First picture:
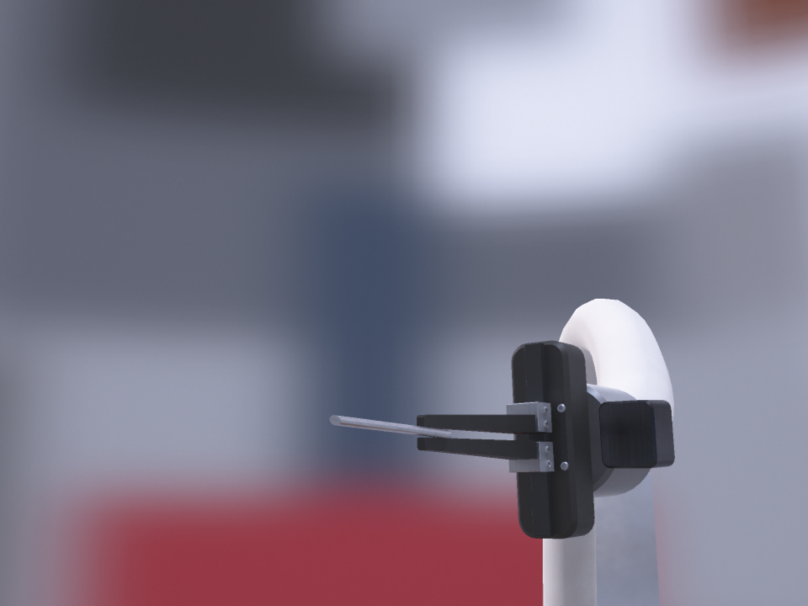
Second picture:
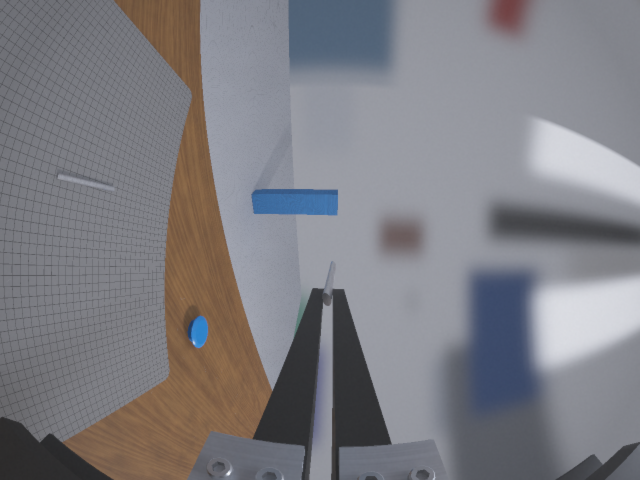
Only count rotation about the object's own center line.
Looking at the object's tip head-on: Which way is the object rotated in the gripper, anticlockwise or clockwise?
Clockwise
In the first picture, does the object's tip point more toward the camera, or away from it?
Toward
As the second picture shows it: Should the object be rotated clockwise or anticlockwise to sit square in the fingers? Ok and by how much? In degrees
Clockwise, 19°
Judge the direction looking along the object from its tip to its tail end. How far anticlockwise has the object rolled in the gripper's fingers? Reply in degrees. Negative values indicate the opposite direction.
-19
